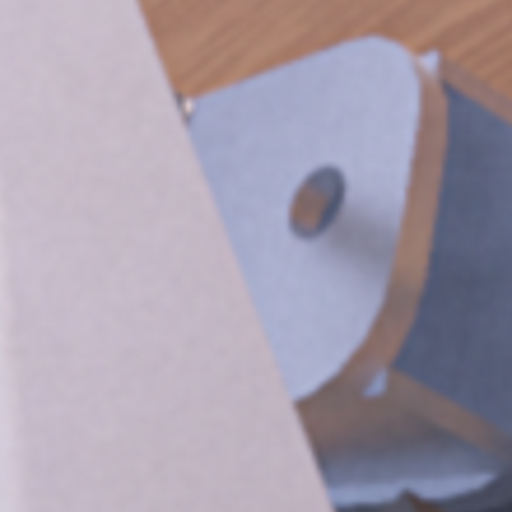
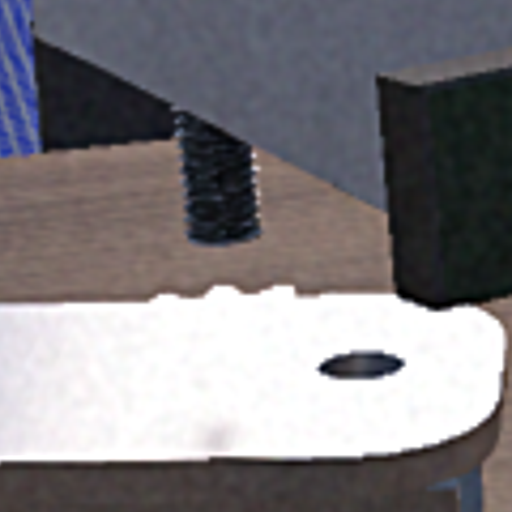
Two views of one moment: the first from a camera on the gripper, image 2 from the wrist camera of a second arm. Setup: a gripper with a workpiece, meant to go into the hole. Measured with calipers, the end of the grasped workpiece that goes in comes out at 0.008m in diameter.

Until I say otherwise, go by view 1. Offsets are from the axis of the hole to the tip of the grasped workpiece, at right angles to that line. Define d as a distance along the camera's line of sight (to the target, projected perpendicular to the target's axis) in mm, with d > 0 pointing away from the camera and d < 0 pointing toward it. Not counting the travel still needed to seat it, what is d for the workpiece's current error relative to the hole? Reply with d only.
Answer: 15.4
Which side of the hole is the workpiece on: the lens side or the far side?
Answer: the far side
